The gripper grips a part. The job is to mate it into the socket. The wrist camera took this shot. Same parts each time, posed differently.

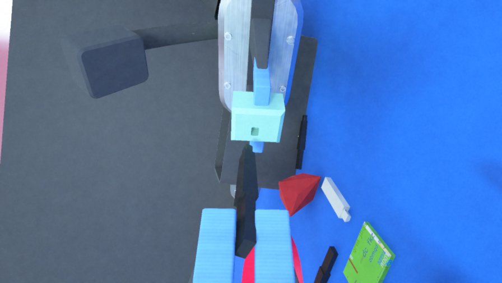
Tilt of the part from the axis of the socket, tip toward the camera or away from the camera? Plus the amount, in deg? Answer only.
Away, 13 deg

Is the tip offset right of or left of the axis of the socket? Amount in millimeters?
Left, 3.6 mm

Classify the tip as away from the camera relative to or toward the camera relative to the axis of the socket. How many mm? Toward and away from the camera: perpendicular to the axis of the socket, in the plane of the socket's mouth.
Away, 0.3 mm
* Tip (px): (247, 148)
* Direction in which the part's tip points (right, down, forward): [0.00, -0.49, 0.87]

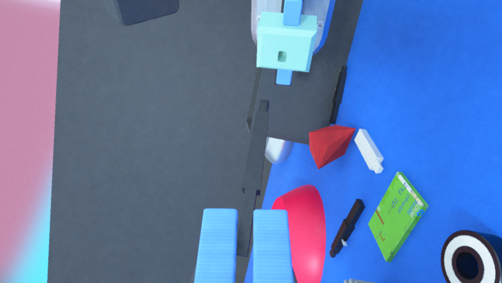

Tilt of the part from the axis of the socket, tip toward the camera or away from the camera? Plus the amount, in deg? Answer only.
Toward, 17 deg

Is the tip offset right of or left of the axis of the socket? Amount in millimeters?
Left, 4.4 mm

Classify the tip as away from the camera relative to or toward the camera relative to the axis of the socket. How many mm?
Away, 3.1 mm

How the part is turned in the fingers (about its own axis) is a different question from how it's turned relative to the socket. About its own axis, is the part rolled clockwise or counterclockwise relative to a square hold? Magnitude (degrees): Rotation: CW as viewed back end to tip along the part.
Counterclockwise, 3 deg
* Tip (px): (264, 103)
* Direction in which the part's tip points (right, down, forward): [0.15, -0.90, 0.41]

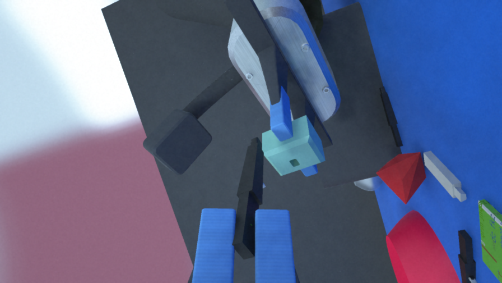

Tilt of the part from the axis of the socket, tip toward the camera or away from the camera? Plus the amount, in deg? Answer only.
Away, 11 deg

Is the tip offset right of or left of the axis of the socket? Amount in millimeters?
Left, 17.1 mm

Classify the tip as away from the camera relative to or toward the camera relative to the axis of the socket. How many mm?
Toward, 17.8 mm
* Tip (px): (256, 142)
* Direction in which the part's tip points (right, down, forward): [0.09, -0.56, 0.82]

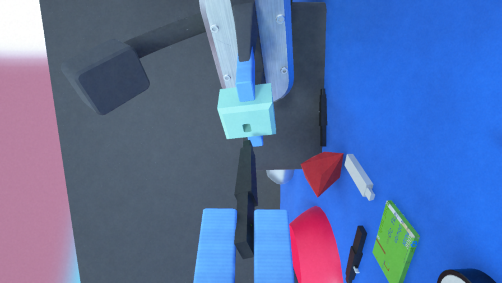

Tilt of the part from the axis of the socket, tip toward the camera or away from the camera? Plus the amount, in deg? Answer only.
Away, 15 deg

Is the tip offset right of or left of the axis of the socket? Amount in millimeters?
Right, 0.7 mm

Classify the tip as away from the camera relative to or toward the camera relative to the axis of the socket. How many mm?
Away, 1.3 mm
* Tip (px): (248, 144)
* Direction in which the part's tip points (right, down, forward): [0.01, -0.54, 0.84]

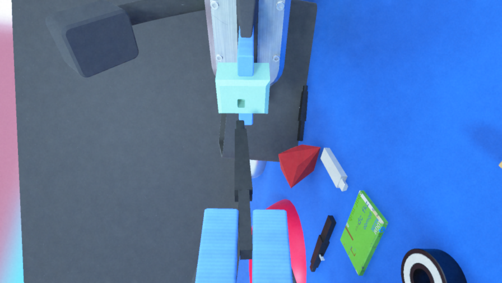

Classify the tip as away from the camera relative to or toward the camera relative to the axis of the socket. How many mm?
Toward, 3.2 mm
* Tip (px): (240, 124)
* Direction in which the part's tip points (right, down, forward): [-0.06, -0.73, 0.68]

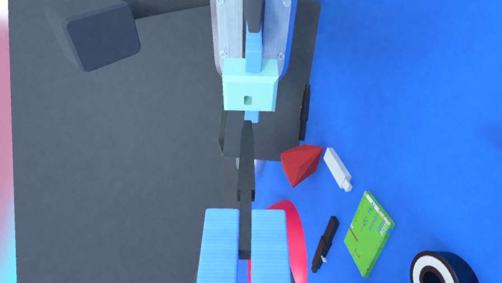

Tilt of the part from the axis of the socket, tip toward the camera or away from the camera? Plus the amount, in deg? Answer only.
0 deg

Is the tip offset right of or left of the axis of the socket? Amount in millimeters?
0.0 mm

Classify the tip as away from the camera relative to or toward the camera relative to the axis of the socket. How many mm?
0.0 mm

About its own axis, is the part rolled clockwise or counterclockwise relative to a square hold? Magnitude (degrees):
0 deg
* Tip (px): (247, 124)
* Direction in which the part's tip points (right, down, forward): [0.01, -0.73, 0.68]

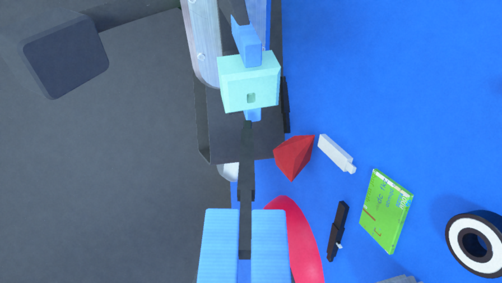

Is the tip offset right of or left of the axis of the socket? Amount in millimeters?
Left, 5.0 mm

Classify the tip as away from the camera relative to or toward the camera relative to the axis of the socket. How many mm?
Away, 5.7 mm

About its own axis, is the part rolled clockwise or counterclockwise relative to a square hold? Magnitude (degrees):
0 deg
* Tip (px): (247, 124)
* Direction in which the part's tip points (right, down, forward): [0.01, -0.73, 0.68]

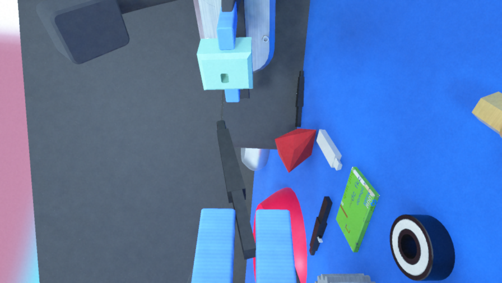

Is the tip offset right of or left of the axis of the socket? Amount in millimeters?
Right, 0.6 mm

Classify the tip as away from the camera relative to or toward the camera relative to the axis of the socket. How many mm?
Away, 3.8 mm

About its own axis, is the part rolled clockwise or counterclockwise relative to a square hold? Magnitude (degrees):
Counterclockwise, 2 deg
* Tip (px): (220, 124)
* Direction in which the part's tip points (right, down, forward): [-0.23, -0.73, 0.65]
